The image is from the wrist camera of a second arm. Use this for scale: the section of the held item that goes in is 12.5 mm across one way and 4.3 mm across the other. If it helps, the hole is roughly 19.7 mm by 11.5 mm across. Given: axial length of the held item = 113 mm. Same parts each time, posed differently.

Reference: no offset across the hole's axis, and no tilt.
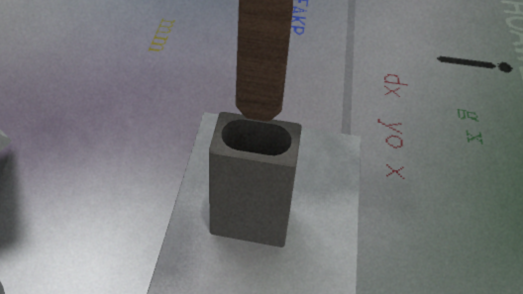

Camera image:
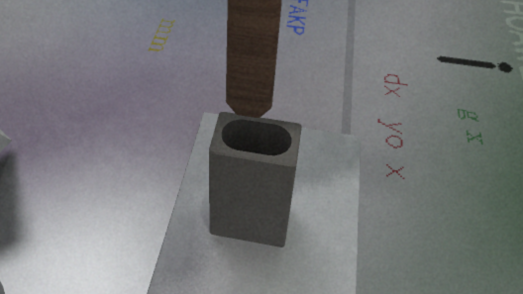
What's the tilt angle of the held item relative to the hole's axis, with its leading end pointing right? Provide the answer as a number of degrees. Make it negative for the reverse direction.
0

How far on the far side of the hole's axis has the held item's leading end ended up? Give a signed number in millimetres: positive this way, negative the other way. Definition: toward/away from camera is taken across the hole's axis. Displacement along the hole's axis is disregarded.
1

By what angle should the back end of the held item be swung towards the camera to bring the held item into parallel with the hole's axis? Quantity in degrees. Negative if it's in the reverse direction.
0

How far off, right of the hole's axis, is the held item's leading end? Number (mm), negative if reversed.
-3
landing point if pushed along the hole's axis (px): (247, 133)

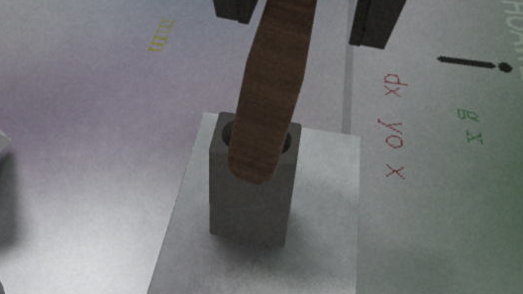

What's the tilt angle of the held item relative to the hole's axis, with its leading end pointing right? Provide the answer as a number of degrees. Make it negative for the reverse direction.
-7

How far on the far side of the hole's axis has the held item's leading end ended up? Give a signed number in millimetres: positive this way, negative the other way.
-17

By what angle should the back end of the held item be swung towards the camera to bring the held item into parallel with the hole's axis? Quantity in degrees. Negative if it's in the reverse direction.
0

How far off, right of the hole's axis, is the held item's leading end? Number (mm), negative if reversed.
-2
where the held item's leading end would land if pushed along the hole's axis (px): (247, 188)

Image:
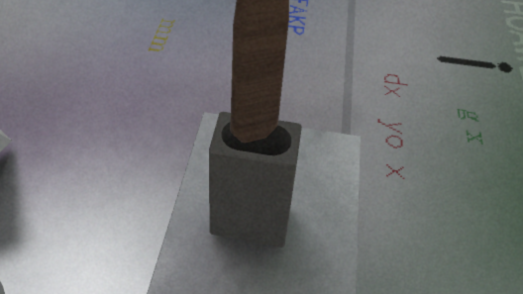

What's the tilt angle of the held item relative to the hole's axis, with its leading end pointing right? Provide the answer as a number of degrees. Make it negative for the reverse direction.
0

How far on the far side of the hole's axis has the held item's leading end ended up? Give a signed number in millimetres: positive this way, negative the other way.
-9

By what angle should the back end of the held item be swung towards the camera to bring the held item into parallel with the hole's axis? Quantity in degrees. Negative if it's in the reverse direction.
0

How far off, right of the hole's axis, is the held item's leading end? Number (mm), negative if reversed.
-1
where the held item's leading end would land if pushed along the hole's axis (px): (252, 162)

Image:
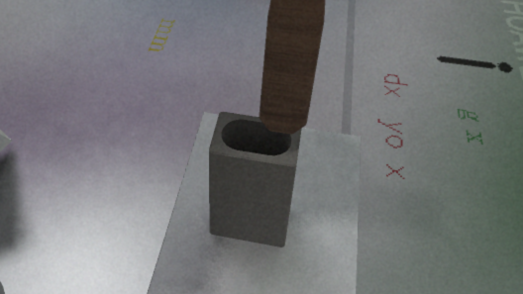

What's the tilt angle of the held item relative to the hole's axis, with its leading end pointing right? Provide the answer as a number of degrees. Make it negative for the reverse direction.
-1

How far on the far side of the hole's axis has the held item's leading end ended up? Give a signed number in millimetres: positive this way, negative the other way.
-3

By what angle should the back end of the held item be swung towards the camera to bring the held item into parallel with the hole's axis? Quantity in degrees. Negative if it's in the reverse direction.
-1

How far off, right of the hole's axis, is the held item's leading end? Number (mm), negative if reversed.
7
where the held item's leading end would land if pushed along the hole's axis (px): (279, 148)

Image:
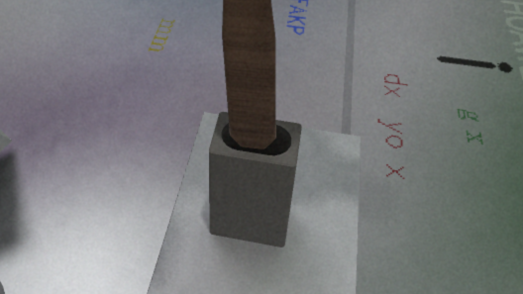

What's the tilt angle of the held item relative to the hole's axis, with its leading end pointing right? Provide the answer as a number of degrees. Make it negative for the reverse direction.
4

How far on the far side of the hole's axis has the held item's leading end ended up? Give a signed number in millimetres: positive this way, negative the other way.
-4

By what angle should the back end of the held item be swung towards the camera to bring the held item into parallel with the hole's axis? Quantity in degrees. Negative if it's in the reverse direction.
1

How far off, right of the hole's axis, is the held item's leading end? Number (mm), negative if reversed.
-1
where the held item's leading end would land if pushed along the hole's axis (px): (252, 148)

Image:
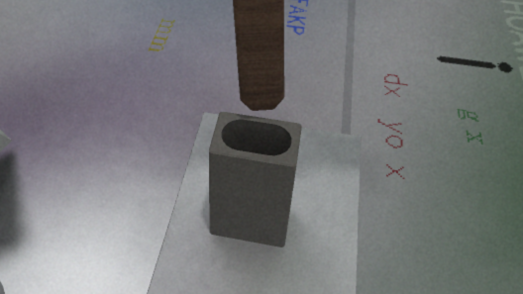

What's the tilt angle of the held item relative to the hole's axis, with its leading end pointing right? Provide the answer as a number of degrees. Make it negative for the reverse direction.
5

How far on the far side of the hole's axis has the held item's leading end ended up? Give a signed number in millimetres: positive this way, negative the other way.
8

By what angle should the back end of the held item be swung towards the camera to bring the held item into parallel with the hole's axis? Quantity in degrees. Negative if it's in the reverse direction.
1

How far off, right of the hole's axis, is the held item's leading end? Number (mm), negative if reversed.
1
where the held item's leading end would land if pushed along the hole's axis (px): (261, 116)
